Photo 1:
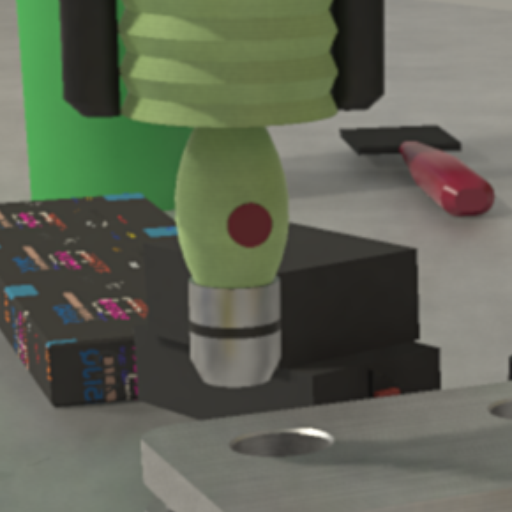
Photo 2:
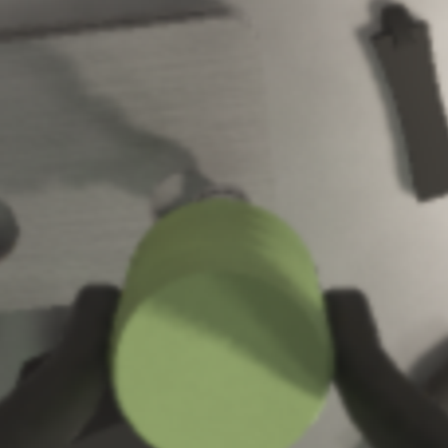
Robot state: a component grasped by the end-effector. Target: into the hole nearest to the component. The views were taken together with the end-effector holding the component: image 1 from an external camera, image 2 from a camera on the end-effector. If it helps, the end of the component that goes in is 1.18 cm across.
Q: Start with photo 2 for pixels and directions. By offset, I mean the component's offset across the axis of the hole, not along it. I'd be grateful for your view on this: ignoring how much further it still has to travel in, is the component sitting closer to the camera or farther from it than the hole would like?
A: closer
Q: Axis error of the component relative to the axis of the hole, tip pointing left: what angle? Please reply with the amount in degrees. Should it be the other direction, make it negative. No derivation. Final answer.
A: -1.4
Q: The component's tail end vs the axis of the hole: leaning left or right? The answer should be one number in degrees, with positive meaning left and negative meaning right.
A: 1.4
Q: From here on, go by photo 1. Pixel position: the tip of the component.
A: (236, 378)
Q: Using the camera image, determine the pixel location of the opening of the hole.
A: (281, 442)
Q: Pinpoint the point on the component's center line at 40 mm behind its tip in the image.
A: (229, 75)
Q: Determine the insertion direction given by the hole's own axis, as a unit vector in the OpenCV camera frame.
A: [0.00, 0.96, 0.26]
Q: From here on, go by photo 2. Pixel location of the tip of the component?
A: (222, 210)
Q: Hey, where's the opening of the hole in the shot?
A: (186, 208)
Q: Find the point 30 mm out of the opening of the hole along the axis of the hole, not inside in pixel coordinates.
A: (184, 274)
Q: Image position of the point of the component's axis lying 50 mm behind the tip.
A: (221, 338)
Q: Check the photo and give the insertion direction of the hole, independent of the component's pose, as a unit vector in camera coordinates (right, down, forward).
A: [0.01, -0.20, 0.98]
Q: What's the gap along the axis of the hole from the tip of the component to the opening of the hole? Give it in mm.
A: 10.4 mm
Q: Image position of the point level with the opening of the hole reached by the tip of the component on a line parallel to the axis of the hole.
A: (220, 191)
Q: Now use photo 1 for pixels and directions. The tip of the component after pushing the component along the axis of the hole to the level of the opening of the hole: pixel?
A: (240, 453)
